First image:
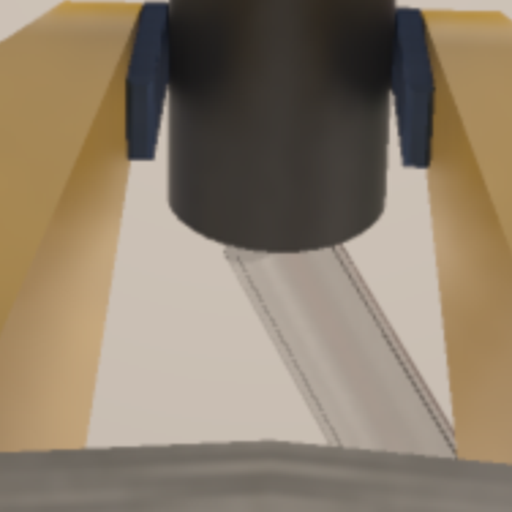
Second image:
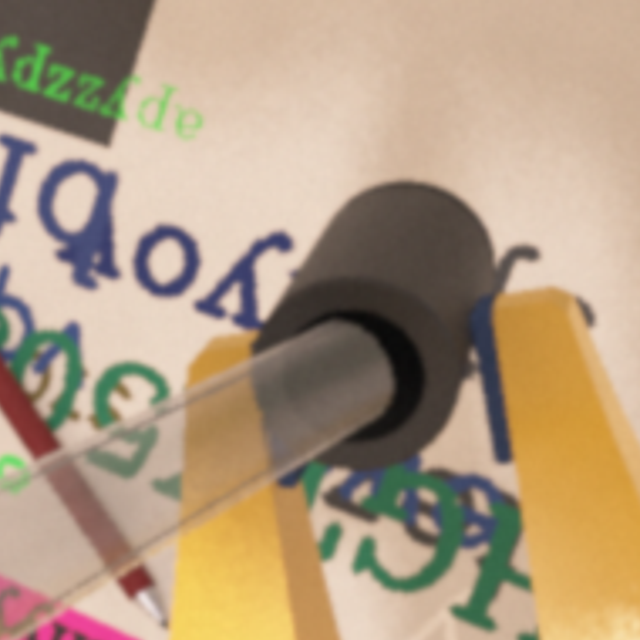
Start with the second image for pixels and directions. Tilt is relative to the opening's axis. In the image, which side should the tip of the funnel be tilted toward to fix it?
Left
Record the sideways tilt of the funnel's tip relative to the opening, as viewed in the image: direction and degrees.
Right, 24°
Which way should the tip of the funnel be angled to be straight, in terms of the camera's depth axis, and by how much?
Away from the camera, 17°
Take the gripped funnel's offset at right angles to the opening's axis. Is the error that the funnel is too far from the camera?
No
